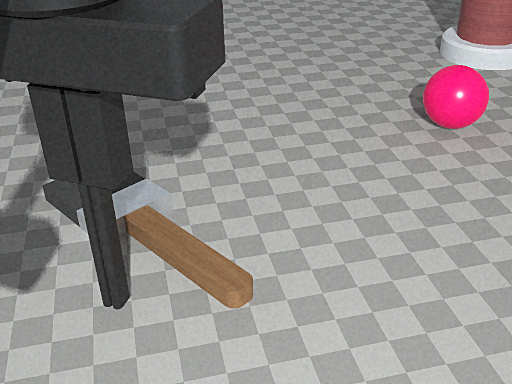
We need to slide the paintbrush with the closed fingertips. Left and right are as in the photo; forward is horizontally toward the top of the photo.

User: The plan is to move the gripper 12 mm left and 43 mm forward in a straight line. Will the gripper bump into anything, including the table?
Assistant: No
